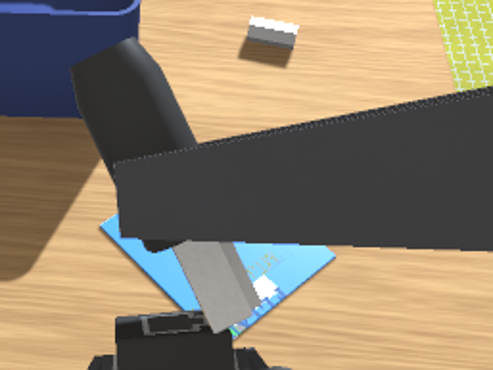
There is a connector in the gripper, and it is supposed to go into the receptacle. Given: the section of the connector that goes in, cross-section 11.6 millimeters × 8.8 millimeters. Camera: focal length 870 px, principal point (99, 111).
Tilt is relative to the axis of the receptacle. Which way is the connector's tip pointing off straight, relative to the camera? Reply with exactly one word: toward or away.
away

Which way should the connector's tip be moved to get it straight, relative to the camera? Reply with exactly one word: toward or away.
toward

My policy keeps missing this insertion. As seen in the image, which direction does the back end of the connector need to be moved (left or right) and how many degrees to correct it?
Right, 20 degrees

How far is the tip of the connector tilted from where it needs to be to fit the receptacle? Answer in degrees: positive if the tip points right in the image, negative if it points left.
+20°

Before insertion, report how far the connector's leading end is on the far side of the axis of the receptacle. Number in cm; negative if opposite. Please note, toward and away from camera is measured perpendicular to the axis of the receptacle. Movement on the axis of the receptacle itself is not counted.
-0.47

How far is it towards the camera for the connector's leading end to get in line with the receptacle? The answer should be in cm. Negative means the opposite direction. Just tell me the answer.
-0.47
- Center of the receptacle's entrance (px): (169, 323)
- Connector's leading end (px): (228, 316)
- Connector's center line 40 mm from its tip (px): (118, 88)
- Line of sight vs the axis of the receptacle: 78°
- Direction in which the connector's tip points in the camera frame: [0.43, 0.90, 0.00]
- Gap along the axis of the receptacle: 0.14 cm
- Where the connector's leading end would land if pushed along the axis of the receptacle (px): (229, 325)
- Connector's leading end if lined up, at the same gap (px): (168, 314)
